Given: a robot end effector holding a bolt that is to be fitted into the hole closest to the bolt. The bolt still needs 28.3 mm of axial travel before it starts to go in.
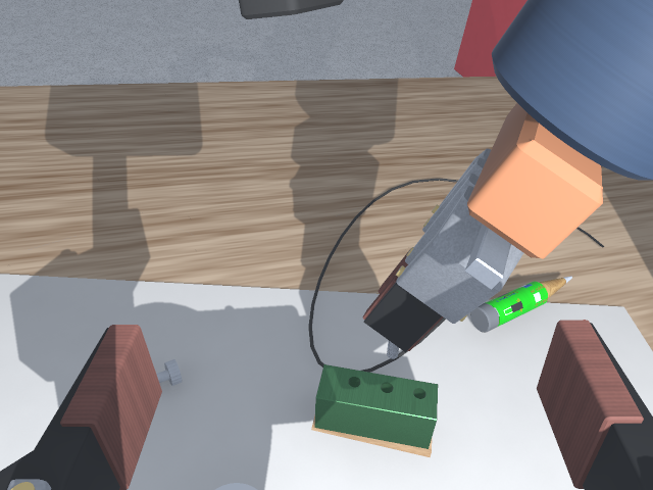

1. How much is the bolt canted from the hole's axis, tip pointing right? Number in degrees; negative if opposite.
2
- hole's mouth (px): [386, 387]
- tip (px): [392, 354]
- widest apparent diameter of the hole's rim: 13 px
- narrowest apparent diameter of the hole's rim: 11 px
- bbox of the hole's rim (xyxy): [380, 382, 393, 393]
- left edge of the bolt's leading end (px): [386, 353]
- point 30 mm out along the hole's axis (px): [392, 352]
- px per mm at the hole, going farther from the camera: 1.5
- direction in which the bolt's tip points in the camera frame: [-0.02, 0.80, 0.60]
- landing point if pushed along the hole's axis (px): [386, 387]
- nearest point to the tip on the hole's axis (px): [392, 354]
